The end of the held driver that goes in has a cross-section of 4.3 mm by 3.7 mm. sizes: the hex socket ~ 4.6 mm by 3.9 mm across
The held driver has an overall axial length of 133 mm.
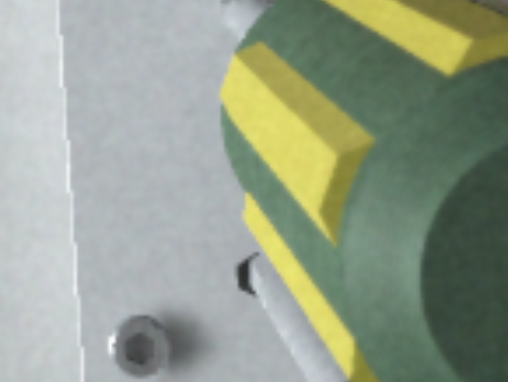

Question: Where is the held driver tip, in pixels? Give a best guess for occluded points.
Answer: (269, 270)

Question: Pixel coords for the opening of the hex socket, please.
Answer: (257, 275)

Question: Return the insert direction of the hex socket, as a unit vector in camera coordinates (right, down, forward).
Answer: [0.03, -0.11, 0.99]

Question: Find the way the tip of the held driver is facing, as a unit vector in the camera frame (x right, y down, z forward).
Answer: [0.03, -0.11, 0.99]

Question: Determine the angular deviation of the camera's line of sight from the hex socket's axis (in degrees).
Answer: 13 degrees

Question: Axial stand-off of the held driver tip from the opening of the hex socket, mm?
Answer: Unclear when looking along the axis: roughly 0 to 12 mm. A look from the side would settle it.

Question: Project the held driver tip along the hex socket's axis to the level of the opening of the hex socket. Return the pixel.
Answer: (258, 253)

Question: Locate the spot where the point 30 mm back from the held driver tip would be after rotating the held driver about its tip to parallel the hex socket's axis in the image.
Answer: (316, 342)

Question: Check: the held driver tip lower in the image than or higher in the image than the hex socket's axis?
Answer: higher

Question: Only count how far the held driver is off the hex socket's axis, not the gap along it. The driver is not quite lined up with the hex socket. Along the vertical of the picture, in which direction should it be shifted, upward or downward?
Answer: Downward

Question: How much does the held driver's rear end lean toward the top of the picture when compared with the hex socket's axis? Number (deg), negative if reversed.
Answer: 0
